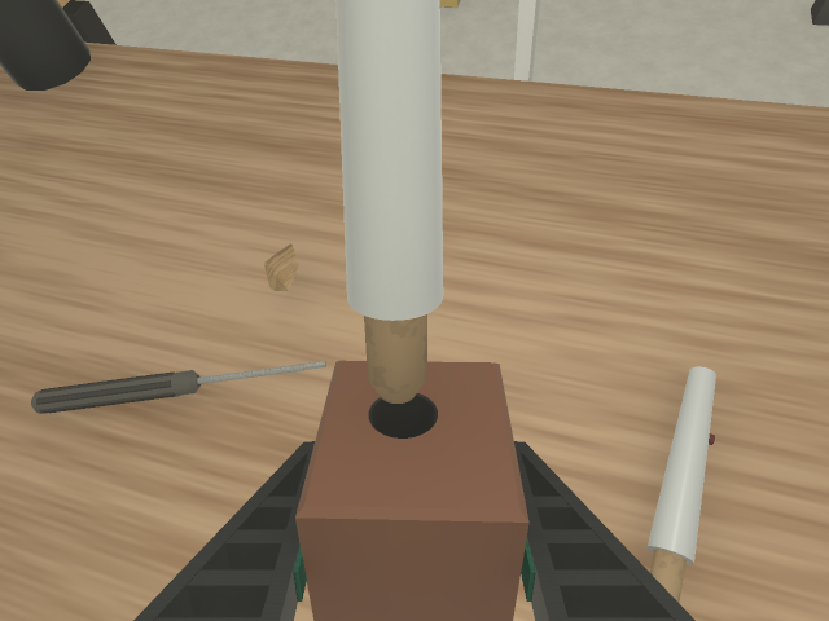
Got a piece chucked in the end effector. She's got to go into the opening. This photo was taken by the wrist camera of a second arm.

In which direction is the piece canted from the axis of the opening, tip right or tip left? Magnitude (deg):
0°

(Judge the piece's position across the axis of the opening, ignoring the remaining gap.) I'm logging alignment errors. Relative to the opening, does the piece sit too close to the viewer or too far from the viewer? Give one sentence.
It sits too far from the viewer.

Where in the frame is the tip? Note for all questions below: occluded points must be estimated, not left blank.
(397, 391)

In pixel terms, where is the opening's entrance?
(403, 413)

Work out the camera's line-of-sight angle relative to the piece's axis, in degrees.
50

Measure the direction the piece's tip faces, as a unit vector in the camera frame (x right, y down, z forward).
[0.00, 0.86, 0.51]

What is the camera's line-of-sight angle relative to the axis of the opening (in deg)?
48

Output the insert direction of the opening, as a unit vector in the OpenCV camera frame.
[0.00, 0.86, 0.51]

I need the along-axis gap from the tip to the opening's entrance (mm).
3.7

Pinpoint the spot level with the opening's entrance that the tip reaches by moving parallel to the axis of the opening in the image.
(398, 408)

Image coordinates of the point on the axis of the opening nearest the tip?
(402, 396)

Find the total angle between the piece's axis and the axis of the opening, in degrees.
0
